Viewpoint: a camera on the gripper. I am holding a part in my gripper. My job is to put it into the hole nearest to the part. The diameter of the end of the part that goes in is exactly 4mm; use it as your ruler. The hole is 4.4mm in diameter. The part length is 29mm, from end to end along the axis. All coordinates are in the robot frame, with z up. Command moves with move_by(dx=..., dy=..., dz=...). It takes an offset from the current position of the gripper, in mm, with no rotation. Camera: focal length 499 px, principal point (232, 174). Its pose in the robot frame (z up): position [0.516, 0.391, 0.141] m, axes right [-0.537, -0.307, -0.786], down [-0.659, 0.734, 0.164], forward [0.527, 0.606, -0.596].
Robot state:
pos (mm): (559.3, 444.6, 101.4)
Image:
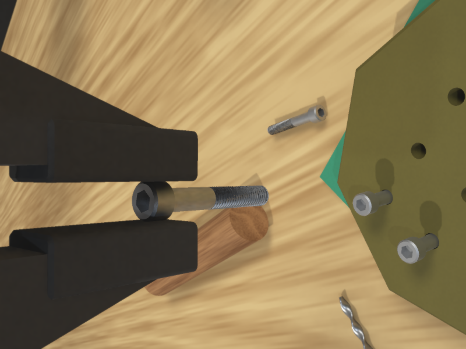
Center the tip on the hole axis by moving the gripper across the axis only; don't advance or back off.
move_by(dx=1.6, dy=-0.1, dz=0.0)

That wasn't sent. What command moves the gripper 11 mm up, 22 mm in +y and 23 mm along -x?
move_by(dx=-23.0, dy=22.0, dz=11.0)
